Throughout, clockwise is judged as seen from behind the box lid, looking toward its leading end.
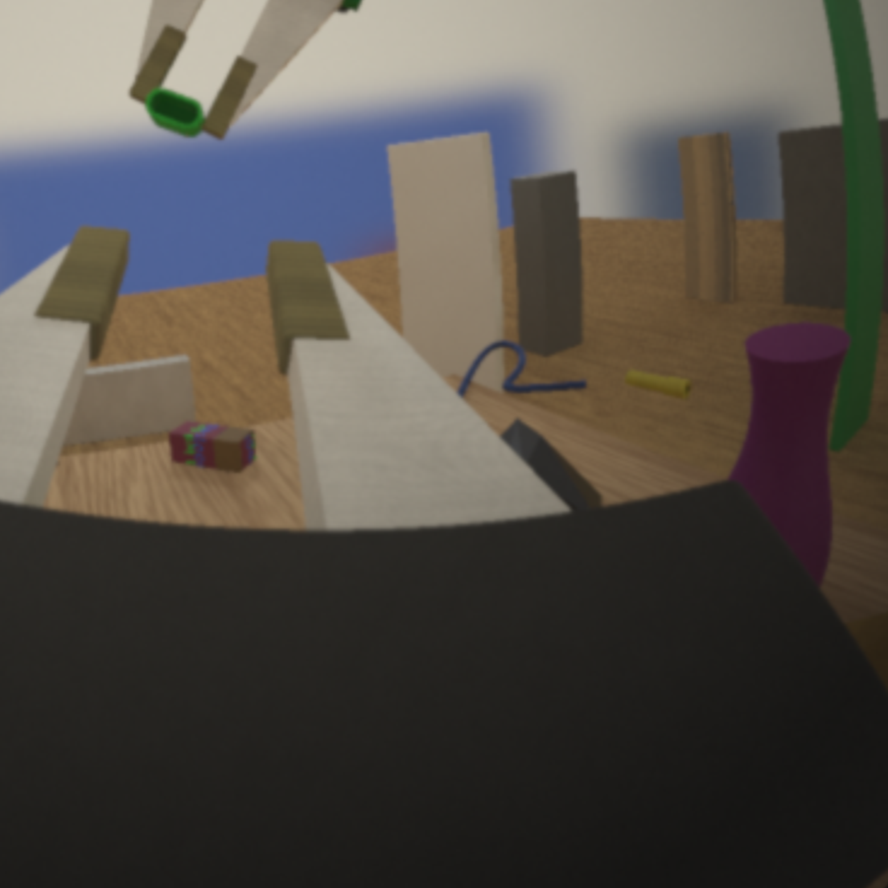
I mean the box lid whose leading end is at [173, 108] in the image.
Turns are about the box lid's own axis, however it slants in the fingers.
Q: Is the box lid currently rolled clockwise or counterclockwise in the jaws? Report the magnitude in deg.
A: 4.4 degrees clockwise
